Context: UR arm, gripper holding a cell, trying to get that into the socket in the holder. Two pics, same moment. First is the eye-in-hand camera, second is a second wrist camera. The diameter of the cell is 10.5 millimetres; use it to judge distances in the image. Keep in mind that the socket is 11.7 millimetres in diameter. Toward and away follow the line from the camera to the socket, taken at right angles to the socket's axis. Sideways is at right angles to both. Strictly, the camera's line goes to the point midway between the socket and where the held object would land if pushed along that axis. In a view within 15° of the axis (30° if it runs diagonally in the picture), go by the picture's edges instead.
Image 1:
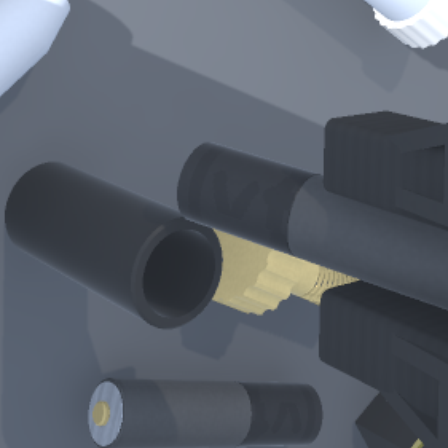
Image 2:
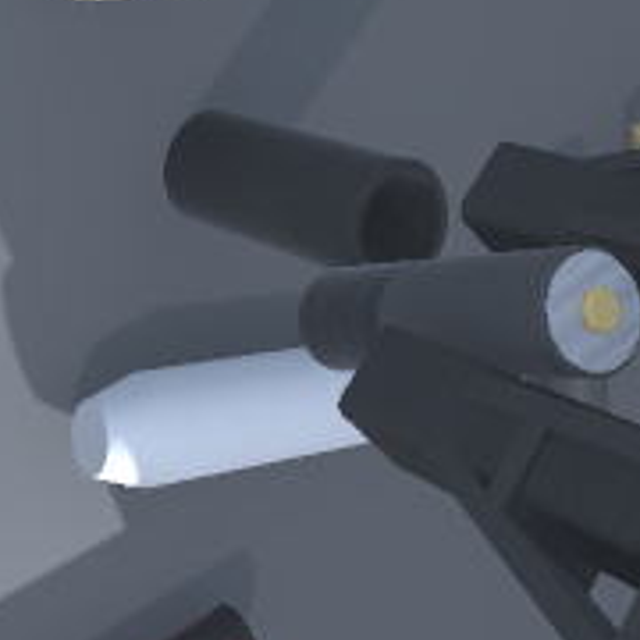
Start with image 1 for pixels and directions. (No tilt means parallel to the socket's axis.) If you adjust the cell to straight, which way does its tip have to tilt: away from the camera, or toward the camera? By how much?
Away from the camera, 19.2 degrees
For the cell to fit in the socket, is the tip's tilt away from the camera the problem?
No
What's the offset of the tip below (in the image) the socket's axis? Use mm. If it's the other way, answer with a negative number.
-11.9
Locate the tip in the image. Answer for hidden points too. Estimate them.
(199, 180)
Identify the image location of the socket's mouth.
(179, 273)
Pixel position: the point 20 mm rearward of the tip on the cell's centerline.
(328, 221)
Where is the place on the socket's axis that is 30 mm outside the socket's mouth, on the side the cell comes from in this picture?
(329, 346)
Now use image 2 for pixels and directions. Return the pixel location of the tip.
(341, 319)
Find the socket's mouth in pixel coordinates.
(401, 225)
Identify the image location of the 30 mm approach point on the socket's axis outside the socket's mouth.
(608, 291)
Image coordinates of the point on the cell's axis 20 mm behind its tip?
(440, 316)
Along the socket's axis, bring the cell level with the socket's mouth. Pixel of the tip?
(331, 315)
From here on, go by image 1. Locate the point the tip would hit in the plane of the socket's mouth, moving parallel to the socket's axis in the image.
(191, 177)
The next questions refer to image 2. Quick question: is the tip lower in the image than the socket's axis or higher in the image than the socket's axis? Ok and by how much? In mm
Lower, 11.4 mm
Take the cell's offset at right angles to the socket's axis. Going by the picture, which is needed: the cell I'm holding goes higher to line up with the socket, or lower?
higher
